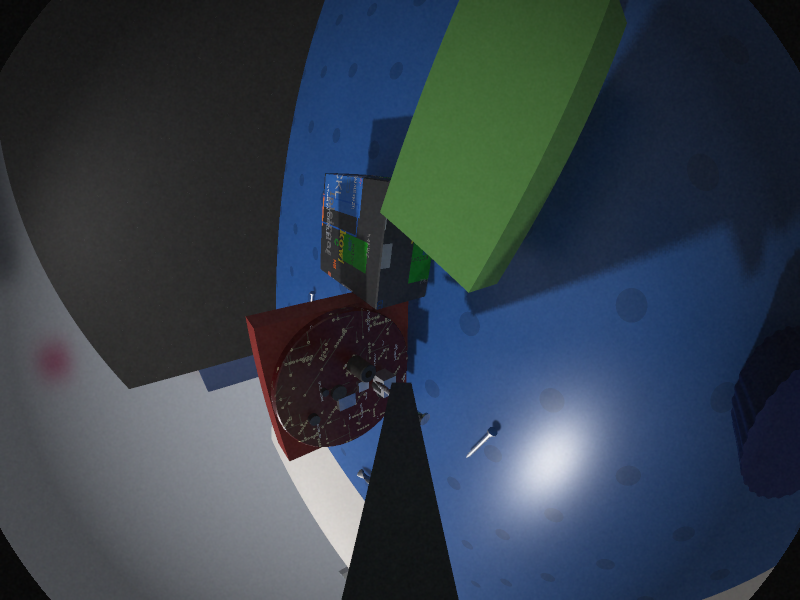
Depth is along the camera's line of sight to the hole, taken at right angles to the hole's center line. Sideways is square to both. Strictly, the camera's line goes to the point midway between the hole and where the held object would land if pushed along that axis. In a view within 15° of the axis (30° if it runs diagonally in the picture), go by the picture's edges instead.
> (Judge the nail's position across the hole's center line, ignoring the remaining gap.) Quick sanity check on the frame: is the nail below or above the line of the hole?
Below
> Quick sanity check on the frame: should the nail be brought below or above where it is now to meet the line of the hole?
Above
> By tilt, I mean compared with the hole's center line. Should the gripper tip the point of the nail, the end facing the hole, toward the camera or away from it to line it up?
Away from it
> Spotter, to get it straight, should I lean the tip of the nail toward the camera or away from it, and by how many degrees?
Away from the camera, 3°
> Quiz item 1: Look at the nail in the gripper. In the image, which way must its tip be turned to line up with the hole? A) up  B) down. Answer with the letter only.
B
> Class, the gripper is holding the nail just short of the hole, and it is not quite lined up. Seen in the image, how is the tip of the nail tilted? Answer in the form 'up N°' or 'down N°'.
up 2°
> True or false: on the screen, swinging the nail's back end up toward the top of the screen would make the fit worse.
False
